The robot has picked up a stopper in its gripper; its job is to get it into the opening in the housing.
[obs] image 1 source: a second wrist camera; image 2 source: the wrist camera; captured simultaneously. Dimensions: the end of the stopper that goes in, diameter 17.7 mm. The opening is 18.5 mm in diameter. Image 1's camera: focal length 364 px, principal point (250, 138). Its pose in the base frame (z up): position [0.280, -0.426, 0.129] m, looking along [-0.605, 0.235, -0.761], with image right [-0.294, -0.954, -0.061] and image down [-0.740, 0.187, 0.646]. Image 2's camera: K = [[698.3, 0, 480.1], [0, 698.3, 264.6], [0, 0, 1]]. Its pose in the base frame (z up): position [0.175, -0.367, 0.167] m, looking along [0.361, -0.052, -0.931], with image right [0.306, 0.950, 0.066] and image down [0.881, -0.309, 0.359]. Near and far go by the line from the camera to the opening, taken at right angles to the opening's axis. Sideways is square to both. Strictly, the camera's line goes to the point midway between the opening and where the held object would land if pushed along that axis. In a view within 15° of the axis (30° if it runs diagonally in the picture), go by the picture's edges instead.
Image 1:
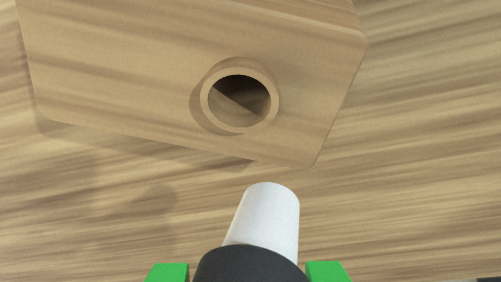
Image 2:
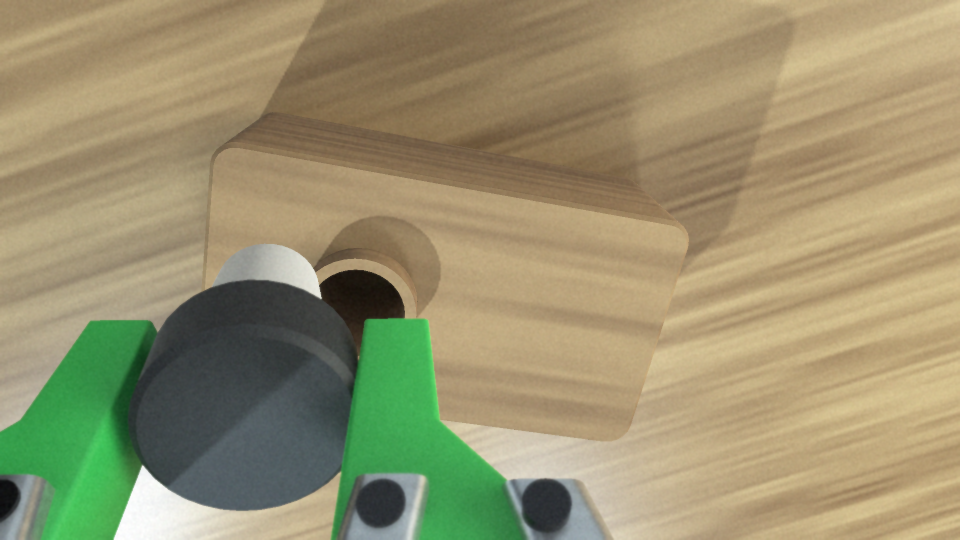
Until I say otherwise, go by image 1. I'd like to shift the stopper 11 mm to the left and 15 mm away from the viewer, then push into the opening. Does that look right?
No. That move goes the wrong way. Swing the stopper's rear end 9 degrees to the right and 3 degrees away from the viewer, pivoting on its leading end. Shift the stopper 11 mm to the left and 15 mm toward the viewer. Then slide it straight in.
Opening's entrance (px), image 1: (239, 102)
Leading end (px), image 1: (270, 203)
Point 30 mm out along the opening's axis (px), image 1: (228, 178)
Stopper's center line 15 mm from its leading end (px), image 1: (260, 250)
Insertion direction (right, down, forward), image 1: [0.06, -0.65, 0.76]
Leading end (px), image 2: (268, 289)
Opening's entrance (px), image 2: (357, 313)
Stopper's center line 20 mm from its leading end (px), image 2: (259, 356)
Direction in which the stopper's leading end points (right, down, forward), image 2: [-0.21, -0.40, 0.89]
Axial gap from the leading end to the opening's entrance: 24 mm
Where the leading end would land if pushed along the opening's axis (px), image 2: (295, 239)
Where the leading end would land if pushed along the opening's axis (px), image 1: (272, 144)
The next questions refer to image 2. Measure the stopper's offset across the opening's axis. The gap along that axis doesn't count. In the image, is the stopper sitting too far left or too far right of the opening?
Left
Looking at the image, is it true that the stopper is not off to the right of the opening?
Yes
